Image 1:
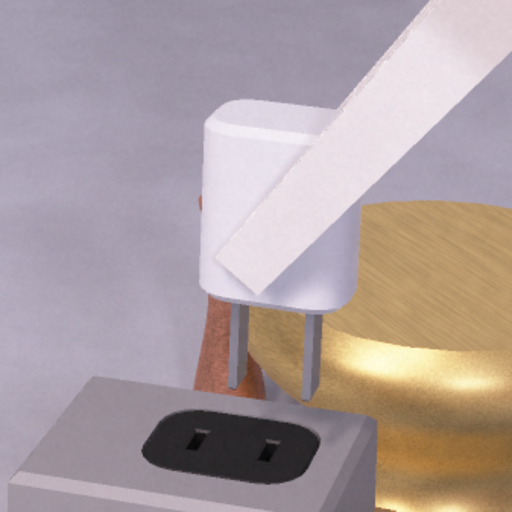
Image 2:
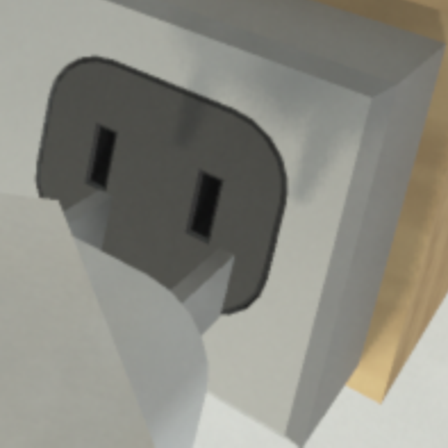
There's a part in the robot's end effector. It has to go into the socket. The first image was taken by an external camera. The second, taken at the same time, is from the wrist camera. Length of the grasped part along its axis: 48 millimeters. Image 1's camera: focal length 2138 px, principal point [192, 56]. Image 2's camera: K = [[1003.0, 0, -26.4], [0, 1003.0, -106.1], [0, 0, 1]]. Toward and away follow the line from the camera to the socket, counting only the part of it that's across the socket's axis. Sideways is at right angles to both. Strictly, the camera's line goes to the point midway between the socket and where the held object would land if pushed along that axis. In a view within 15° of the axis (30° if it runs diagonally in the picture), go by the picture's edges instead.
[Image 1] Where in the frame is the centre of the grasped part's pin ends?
[273, 388]
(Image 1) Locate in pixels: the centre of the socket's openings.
[231, 445]
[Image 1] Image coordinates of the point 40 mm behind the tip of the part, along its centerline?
[283, 163]
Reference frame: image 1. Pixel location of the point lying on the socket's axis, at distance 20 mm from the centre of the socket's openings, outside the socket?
[233, 338]
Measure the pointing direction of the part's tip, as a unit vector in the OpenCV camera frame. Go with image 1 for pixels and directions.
[-0.03, 0.96, 0.29]
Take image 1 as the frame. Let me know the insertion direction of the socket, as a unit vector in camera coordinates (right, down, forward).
[-0.01, 0.95, 0.30]
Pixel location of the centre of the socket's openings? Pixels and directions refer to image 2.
[150, 181]
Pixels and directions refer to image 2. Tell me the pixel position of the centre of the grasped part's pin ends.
[159, 249]
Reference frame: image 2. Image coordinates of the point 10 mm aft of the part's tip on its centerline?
[108, 289]
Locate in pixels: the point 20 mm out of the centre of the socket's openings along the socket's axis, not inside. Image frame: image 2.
[49, 248]
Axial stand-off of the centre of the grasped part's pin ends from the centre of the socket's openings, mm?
11.7 mm
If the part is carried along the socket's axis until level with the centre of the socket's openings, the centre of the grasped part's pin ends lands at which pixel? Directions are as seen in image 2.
[211, 209]
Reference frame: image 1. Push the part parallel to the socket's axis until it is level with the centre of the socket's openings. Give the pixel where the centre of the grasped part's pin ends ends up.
[272, 450]
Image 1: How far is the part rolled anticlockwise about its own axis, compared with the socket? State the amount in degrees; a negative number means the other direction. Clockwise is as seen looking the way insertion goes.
0
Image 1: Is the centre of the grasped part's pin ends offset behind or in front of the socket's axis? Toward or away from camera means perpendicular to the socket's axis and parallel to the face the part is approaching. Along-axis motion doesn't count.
in front
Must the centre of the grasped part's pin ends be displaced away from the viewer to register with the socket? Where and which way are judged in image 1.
yes
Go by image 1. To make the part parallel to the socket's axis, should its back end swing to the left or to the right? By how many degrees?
left, 1°
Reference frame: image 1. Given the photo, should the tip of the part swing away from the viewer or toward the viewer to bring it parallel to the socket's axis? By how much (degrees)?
away, 1°
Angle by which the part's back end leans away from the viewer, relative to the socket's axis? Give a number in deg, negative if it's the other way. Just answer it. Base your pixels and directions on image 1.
1
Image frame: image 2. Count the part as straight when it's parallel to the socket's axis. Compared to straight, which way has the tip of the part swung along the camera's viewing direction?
Away from the camera
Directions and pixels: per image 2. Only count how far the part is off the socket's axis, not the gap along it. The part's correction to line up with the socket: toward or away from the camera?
Away
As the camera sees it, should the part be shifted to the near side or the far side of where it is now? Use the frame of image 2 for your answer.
the far side
